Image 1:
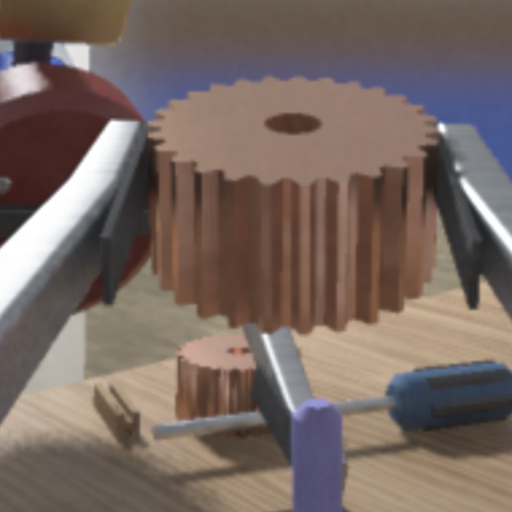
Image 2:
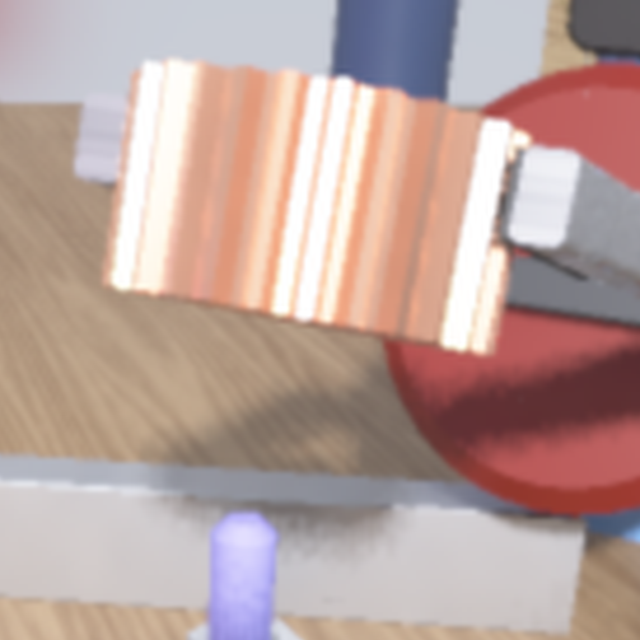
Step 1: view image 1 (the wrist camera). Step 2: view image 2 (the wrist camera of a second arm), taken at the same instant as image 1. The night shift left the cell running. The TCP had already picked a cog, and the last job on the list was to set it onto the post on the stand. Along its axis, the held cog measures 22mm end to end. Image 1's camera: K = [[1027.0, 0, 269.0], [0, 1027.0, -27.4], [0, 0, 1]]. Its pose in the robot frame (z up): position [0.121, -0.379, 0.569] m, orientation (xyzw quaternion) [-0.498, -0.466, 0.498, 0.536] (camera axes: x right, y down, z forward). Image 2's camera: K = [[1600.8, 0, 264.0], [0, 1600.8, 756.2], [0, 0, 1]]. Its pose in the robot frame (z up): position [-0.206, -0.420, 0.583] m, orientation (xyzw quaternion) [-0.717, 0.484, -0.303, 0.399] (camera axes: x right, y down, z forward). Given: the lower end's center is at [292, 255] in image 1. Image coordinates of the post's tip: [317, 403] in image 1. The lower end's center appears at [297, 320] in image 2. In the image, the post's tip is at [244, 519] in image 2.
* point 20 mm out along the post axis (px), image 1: [317, 271]
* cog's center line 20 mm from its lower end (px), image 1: [293, 133]
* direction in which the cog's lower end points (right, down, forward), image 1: [0.00, 0.97, 0.23]
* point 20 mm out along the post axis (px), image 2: [252, 348]
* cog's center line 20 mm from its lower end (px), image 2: [330, 129]
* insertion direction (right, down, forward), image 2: [-0.05, 0.87, 0.50]
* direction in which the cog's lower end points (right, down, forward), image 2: [-0.17, 0.95, 0.24]
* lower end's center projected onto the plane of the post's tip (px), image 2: [286, 518]
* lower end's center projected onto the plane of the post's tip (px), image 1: [292, 409]
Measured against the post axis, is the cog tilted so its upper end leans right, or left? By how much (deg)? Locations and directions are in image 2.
right, 7 degrees
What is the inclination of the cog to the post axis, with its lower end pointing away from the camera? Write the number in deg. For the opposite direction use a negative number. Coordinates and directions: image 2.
-16
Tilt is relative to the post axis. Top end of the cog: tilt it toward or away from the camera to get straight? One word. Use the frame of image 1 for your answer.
away
